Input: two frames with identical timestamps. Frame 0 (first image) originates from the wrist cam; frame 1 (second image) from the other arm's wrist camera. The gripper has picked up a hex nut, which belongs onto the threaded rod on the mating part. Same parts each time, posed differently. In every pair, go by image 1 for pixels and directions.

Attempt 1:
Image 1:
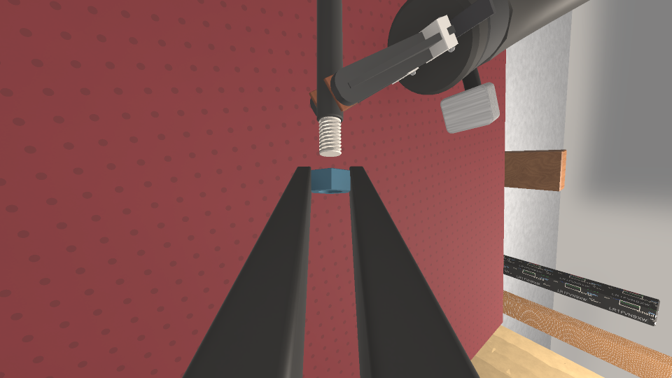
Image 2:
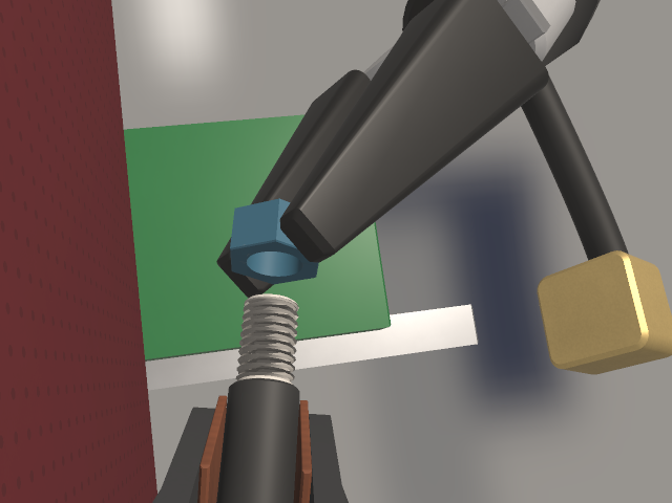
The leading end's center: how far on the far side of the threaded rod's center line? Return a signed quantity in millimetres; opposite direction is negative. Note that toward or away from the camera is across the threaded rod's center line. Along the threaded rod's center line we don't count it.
0.0
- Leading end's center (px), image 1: (330, 172)

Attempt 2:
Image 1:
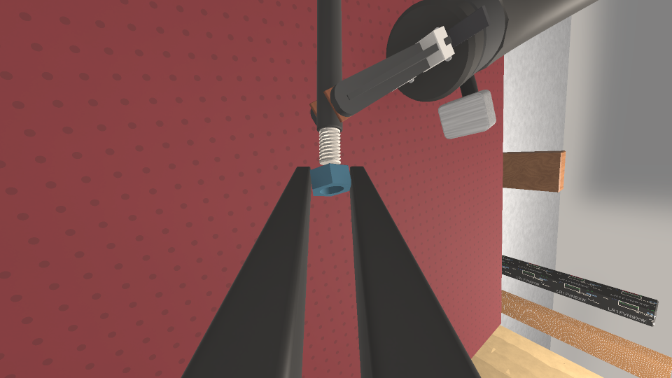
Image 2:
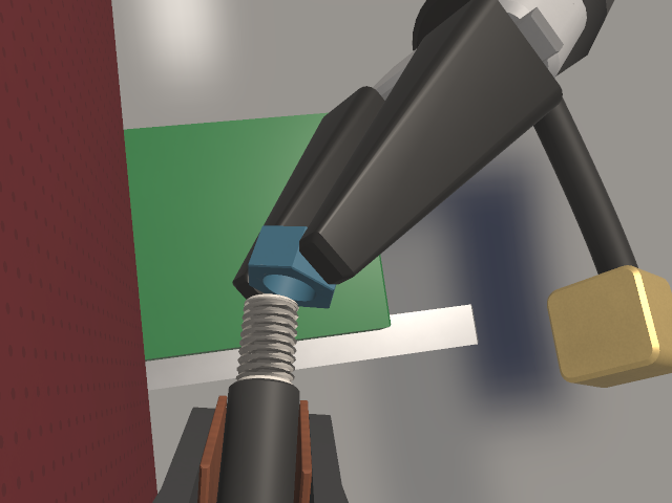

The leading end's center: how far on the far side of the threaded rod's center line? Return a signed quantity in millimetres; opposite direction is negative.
-4.7
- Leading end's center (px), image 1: (328, 171)
